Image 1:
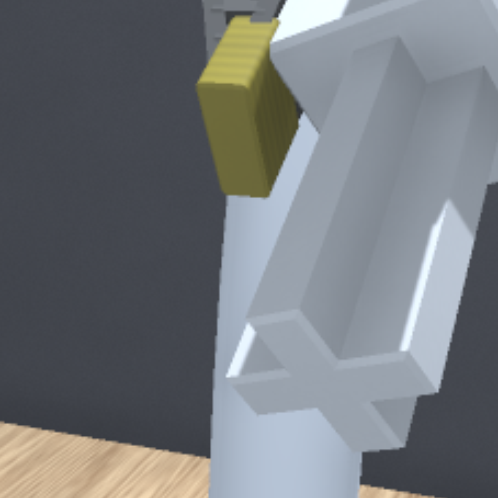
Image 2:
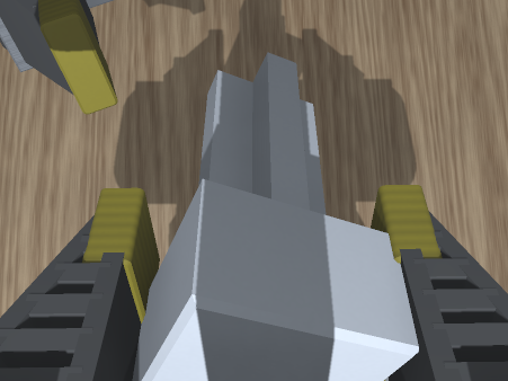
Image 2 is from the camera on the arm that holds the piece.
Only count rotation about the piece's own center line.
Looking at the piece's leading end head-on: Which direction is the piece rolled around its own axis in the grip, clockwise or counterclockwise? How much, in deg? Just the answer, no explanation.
Counterclockwise, 24°

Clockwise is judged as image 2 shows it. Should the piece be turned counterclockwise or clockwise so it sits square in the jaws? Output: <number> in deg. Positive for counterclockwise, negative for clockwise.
+24

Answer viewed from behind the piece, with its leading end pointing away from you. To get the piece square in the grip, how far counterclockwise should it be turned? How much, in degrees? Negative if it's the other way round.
+24

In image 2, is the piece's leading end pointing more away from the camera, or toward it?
Away

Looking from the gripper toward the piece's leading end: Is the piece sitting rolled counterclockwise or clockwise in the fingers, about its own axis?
Clockwise
